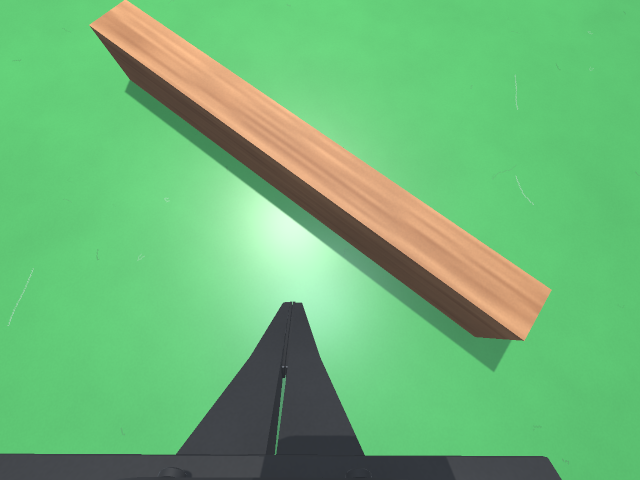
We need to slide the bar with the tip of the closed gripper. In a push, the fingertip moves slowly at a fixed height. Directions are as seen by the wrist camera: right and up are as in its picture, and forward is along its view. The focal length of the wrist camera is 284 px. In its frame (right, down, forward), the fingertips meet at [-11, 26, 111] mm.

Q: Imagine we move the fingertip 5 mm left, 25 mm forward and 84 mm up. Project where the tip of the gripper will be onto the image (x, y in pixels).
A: [287, 119]

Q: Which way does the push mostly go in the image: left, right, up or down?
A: up

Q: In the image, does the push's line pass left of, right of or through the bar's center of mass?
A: Through it

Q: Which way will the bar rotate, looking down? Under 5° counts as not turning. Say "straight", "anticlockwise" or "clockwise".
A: straight
